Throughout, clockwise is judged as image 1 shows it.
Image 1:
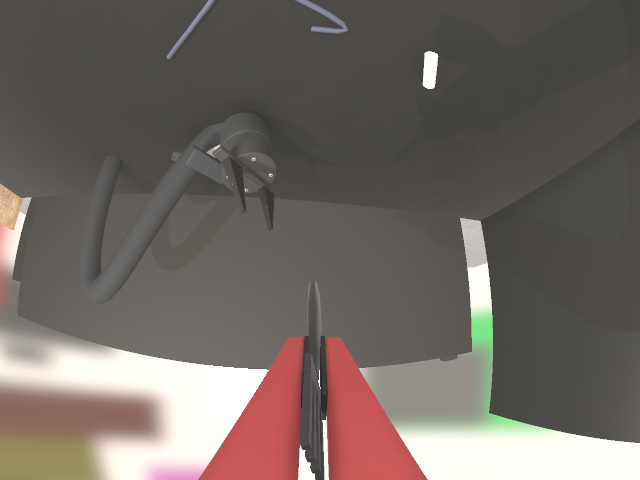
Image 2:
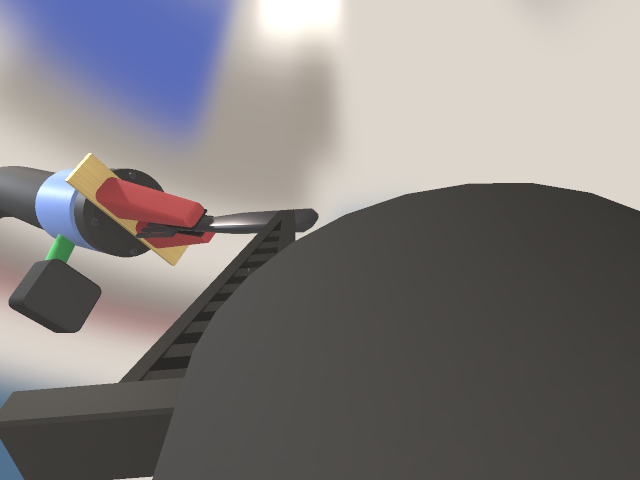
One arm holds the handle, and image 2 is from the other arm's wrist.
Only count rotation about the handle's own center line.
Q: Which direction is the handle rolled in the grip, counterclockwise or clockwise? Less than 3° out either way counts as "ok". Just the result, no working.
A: Counterclockwise
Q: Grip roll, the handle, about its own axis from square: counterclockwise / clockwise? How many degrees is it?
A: Counterclockwise, 12°
